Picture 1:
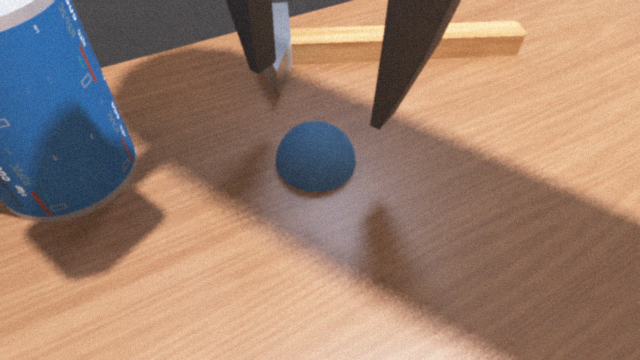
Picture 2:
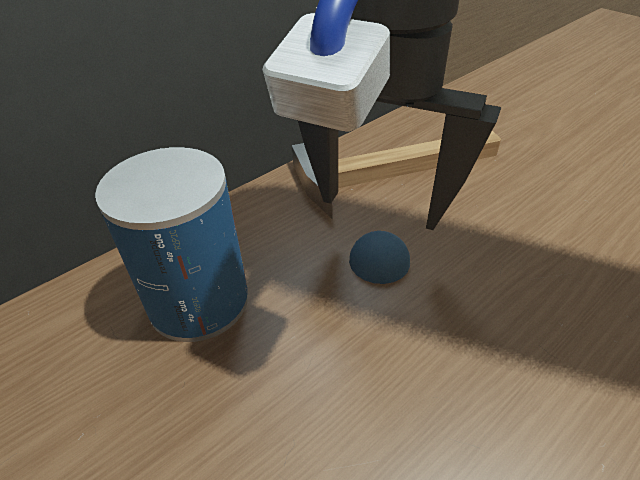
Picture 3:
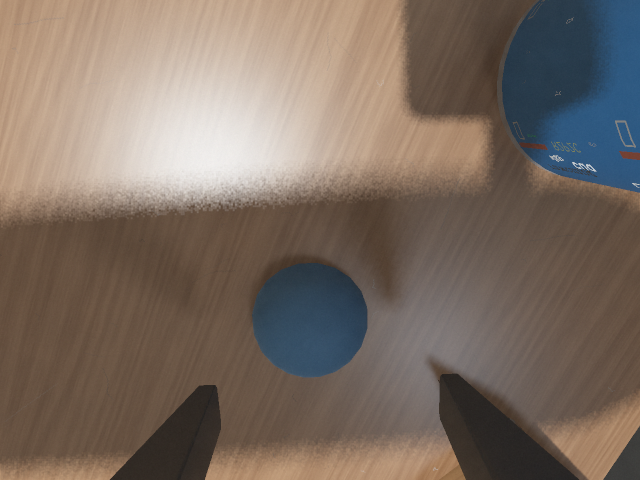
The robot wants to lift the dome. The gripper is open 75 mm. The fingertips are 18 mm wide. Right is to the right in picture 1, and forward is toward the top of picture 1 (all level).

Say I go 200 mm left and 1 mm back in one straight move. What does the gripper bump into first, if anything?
The can
